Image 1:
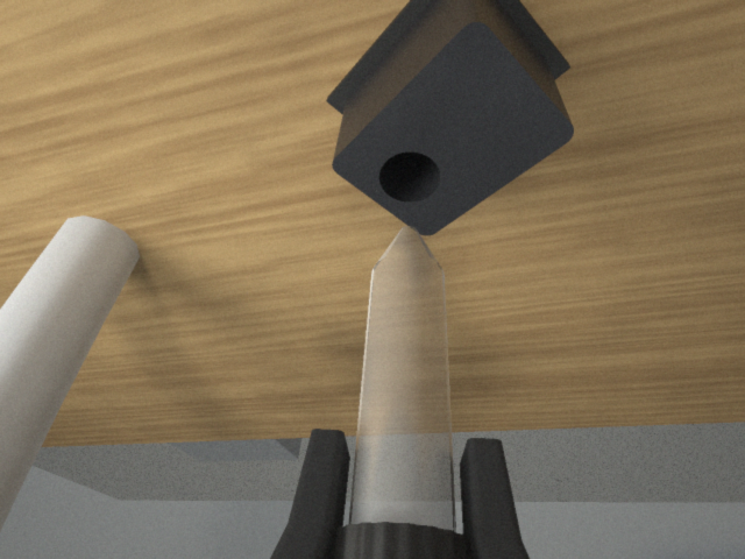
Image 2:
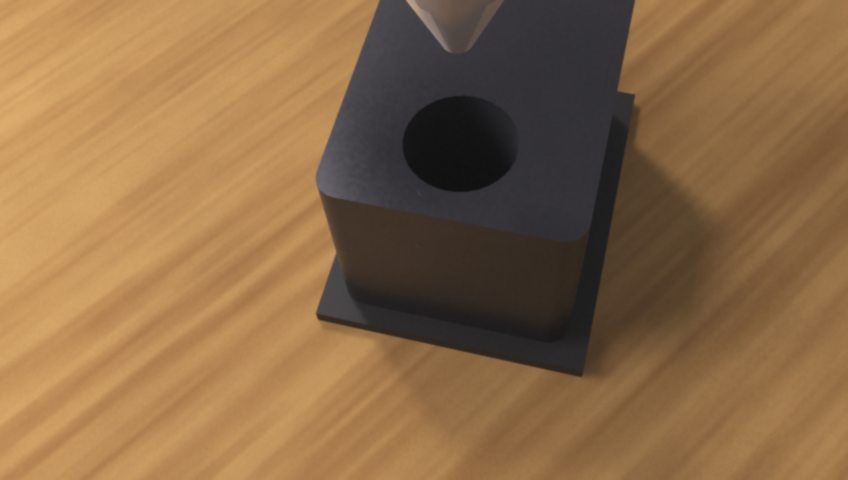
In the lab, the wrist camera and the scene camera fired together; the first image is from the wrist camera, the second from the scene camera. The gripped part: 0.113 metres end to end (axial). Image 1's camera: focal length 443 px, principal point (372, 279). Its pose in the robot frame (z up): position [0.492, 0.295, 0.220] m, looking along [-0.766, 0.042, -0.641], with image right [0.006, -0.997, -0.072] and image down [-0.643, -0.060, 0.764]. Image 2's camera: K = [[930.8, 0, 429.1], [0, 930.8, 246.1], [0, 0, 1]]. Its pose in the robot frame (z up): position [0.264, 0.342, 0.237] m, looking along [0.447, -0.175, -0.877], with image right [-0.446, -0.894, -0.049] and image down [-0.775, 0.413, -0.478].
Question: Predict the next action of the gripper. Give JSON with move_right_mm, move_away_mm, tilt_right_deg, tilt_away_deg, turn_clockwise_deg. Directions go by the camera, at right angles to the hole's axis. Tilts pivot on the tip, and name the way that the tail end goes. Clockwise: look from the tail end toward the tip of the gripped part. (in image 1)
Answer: {"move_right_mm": -0.3, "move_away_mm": 0.4, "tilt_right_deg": 0, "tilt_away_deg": 0, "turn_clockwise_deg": 0}
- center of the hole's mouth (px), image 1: (409, 178)
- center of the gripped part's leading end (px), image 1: (408, 231)
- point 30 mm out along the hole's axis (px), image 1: (408, 226)
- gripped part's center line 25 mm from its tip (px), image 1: (407, 282)
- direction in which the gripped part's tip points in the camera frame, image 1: [0.07, -0.76, 0.64]
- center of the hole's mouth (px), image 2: (460, 142)
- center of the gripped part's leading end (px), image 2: (457, 40)
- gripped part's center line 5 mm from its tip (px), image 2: (457, 23)
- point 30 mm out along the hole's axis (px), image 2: (457, 55)
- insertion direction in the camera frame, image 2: [0.05, 0.48, 0.88]
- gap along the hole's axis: 33.7 mm
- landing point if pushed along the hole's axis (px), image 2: (460, 140)
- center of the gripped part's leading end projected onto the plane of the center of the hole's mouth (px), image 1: (410, 177)
